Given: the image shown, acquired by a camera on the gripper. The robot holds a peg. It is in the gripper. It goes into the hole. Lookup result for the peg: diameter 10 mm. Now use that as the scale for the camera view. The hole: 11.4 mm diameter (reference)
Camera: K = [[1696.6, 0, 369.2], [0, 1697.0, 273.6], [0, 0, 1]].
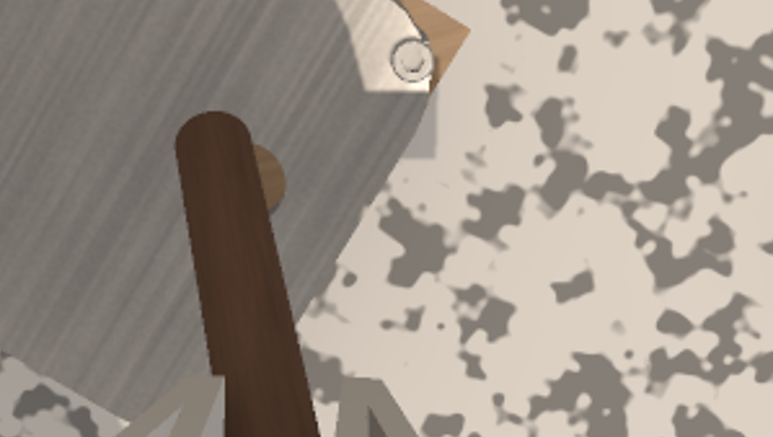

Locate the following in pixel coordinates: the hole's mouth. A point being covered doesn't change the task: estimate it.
[243, 183]

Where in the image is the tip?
[213, 144]

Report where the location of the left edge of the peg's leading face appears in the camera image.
[174, 148]

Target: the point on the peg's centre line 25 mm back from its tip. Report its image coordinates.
[235, 255]

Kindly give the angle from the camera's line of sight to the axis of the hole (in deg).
12 degrees

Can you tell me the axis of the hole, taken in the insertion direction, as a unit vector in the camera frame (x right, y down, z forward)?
[0.02, -0.24, 0.97]

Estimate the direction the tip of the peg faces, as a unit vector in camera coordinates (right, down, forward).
[-0.18, -0.59, 0.79]

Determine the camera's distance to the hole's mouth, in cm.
23.1 cm

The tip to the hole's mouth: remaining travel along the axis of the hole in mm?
Hard to tell when looking along the axis: roughly 0 to 19 mm. A look from the side would settle it.

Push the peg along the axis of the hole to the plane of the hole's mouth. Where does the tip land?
[219, 134]

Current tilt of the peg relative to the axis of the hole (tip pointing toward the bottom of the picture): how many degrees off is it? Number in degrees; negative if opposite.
-22

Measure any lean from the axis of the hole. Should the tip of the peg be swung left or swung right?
It should be swung right.

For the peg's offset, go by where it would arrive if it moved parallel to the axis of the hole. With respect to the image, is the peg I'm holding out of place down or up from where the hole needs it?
up
